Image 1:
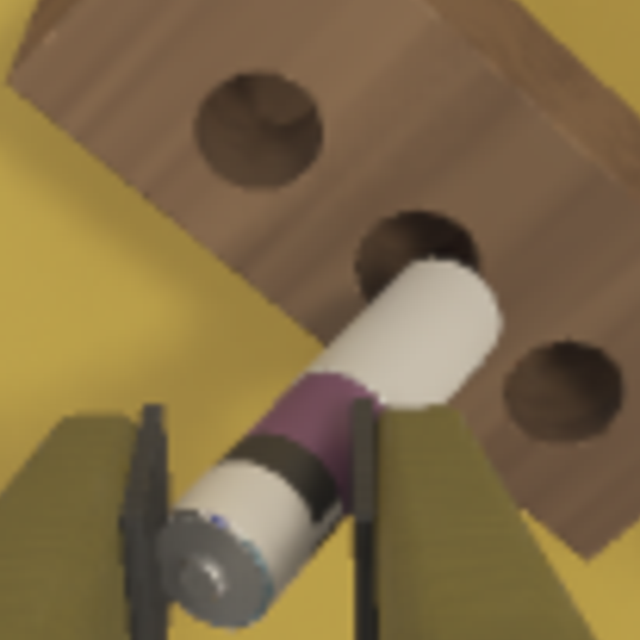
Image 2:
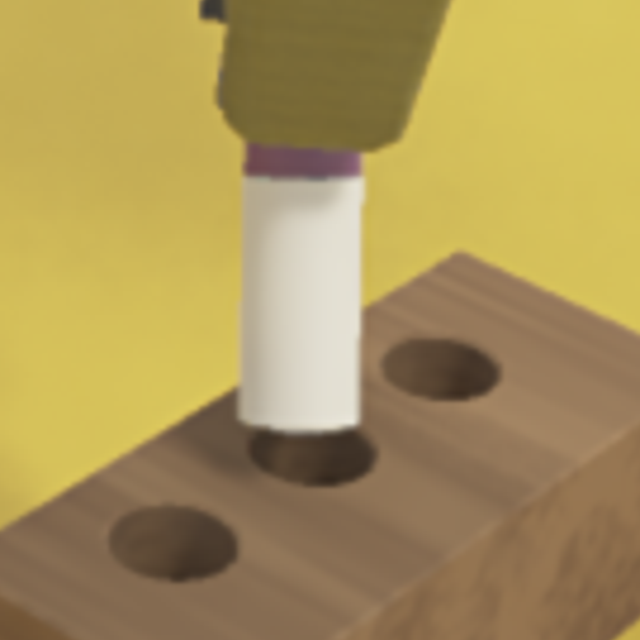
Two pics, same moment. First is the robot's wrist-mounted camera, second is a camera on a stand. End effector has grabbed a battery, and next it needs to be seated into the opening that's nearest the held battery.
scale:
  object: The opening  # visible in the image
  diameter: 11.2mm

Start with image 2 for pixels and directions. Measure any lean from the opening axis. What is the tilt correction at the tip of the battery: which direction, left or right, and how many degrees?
Left, 5°

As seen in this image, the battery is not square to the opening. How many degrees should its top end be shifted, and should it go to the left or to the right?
5 degrees, to the right

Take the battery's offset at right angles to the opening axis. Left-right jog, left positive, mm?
-1.5 mm

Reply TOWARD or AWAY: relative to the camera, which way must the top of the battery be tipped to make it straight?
TOWARD

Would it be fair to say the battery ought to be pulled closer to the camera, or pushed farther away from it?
pushed
